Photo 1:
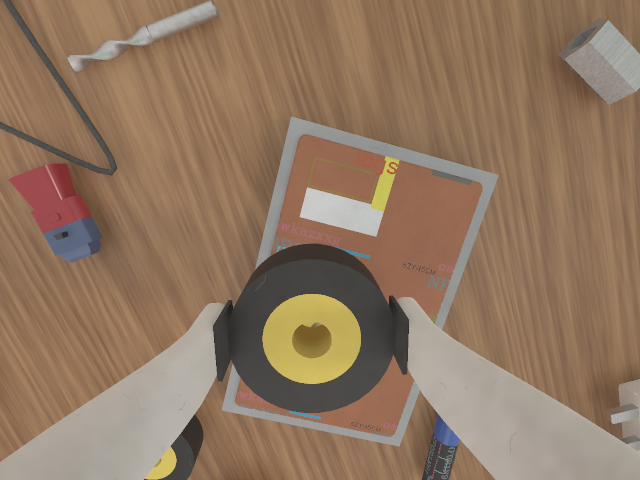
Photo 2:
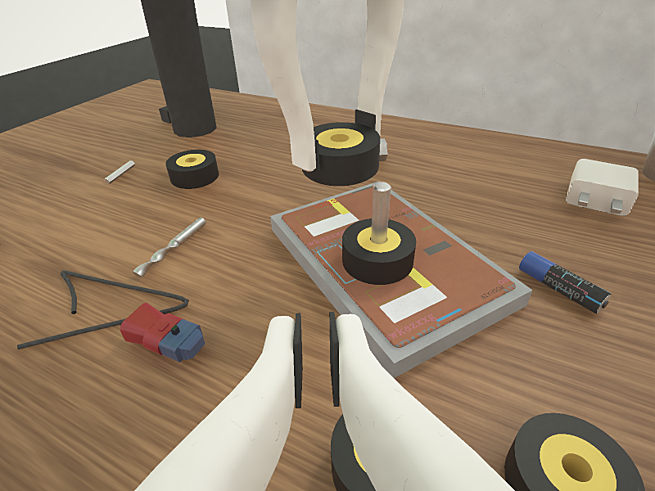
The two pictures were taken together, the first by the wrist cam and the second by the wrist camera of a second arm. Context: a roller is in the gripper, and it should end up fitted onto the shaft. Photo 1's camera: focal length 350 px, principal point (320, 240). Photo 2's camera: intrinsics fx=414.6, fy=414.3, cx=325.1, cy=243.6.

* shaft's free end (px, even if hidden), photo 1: (325, 383)
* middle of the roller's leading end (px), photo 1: (312, 311)
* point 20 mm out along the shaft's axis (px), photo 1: (329, 425)
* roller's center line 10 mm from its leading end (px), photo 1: (312, 326)
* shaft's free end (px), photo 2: (382, 185)
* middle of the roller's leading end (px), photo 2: (340, 167)
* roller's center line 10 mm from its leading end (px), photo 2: (340, 151)
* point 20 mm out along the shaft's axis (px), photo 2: (384, 152)
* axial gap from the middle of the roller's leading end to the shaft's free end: 3 mm
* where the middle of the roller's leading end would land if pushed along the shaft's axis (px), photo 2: (340, 172)
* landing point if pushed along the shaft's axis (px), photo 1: (312, 307)
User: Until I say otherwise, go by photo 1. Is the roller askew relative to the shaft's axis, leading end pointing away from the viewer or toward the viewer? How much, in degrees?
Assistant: 0°
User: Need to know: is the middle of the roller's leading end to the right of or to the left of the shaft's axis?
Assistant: left
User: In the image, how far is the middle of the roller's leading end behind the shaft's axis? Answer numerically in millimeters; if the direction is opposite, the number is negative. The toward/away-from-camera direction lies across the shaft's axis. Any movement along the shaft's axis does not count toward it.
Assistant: -28
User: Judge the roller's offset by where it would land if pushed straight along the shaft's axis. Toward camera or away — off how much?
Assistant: 28 mm toward the camera.
